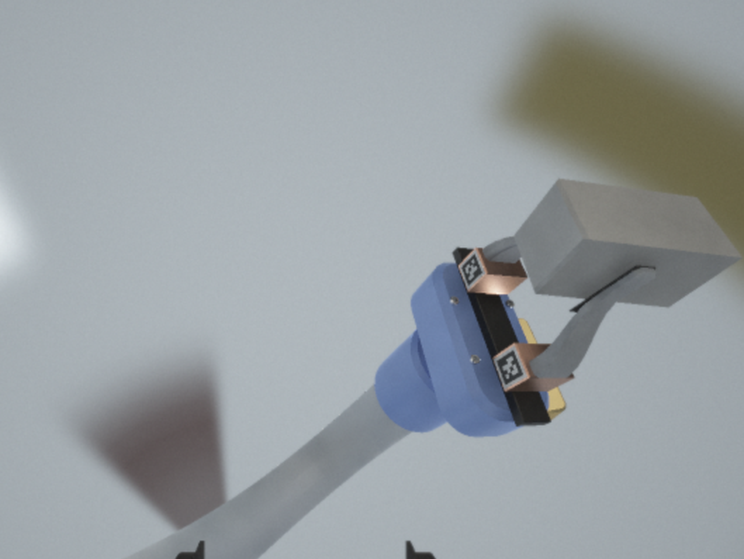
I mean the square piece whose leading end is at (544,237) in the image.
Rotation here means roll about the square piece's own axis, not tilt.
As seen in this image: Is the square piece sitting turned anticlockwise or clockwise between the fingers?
Anticlockwise

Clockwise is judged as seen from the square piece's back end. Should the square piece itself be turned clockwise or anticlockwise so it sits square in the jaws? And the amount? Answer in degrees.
Anticlockwise, 3 degrees
